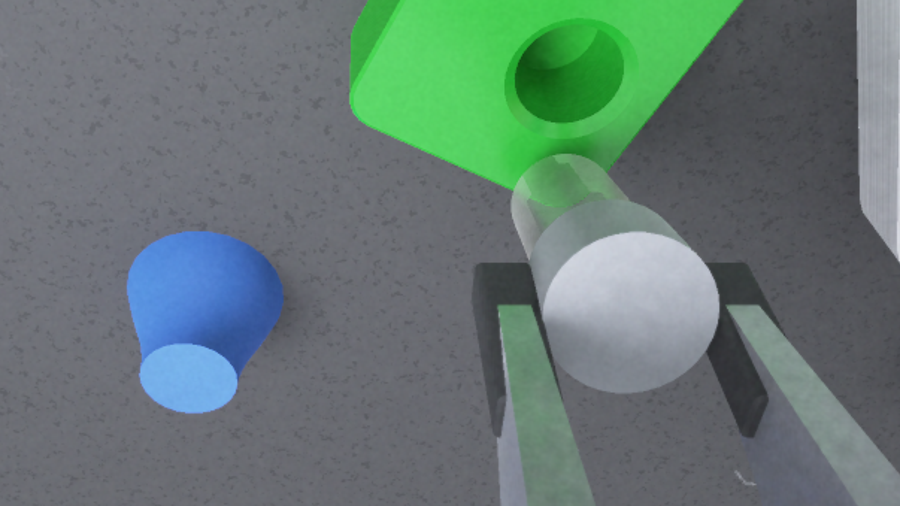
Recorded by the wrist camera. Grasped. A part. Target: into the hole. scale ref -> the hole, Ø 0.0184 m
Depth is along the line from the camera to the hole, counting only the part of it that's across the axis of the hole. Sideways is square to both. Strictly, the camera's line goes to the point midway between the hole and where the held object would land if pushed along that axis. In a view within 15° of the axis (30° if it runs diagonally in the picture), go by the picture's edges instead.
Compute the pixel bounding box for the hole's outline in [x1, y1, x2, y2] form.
[516, 29, 626, 128]
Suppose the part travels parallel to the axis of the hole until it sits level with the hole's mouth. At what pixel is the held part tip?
(555, 180)
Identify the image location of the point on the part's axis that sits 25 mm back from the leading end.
(589, 247)
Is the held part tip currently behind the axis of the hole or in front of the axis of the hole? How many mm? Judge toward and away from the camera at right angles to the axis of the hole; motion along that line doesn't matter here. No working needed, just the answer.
Behind, 18.2 mm
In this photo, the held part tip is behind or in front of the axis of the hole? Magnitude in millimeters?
Behind, 18.2 mm
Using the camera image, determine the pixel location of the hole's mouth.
(571, 81)
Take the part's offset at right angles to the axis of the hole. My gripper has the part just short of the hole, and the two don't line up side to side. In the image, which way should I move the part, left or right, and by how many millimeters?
Right, 7.9 mm
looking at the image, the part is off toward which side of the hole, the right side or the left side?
the left side
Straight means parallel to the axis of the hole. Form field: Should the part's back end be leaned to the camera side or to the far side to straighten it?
The back end should be leaned 18° to the far side.
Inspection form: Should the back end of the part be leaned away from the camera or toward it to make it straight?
The back end should be leaned 18° away from the camera.
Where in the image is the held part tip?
(561, 202)
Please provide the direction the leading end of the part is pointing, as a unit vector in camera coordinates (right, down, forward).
[0.05, -0.32, 0.95]
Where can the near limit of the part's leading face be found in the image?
(546, 161)
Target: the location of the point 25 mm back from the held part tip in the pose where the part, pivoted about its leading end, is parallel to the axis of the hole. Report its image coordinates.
(589, 294)
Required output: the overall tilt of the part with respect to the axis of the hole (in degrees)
19°
